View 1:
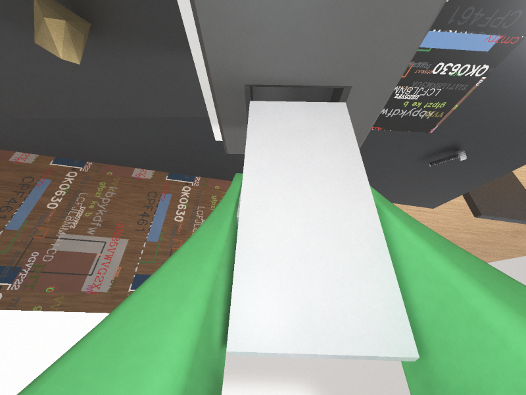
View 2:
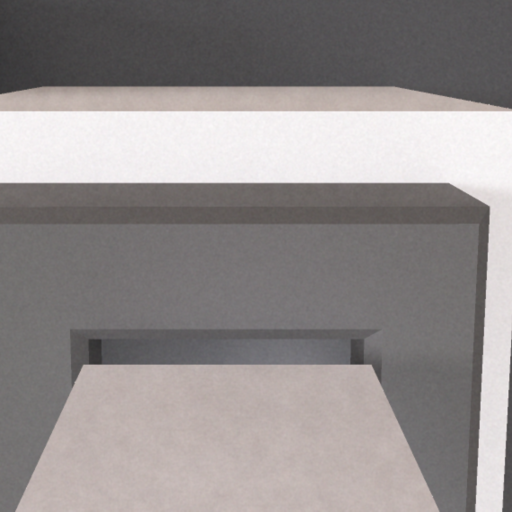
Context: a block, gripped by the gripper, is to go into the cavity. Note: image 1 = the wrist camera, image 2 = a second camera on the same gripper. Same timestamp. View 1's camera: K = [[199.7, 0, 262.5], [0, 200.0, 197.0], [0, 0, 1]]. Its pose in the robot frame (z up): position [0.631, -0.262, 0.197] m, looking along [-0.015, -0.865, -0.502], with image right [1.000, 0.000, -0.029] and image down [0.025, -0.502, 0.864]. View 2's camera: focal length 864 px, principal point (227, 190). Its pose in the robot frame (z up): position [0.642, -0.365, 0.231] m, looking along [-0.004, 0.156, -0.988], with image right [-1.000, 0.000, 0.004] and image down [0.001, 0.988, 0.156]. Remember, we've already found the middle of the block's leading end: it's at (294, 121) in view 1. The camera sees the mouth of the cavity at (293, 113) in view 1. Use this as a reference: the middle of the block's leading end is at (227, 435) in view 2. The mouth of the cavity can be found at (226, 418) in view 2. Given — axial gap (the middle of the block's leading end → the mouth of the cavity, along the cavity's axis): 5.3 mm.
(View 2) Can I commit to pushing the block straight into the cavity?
Yes. It's lined up and straight, so push it straight in.
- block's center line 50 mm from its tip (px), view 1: (303, 240)
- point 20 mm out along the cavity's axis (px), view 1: (296, 148)
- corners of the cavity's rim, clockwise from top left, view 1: (249, 89), (344, 91), (329, 132), (252, 131)
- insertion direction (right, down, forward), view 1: [0.03, -0.86, 0.50]
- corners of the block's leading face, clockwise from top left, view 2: (90, 367), (364, 367), (361, 501), (93, 501)
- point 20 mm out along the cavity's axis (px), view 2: (226, 495)
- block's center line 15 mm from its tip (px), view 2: (227, 496)
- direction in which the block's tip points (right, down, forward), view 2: [0.00, -0.16, 0.99]
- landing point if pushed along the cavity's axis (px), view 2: (227, 417)
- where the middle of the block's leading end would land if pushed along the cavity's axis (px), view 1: (293, 113)
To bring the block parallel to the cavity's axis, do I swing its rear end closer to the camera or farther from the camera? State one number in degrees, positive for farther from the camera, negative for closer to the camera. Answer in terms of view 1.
0
